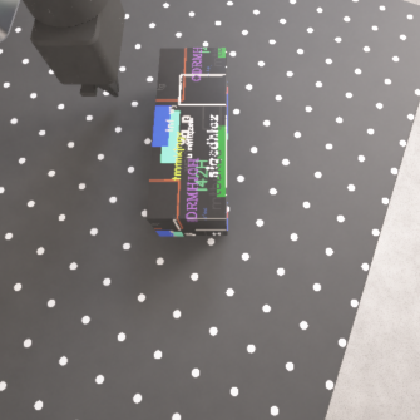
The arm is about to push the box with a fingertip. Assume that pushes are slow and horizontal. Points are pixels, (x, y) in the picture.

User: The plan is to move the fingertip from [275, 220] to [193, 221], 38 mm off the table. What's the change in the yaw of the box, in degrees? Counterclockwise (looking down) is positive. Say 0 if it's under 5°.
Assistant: -15
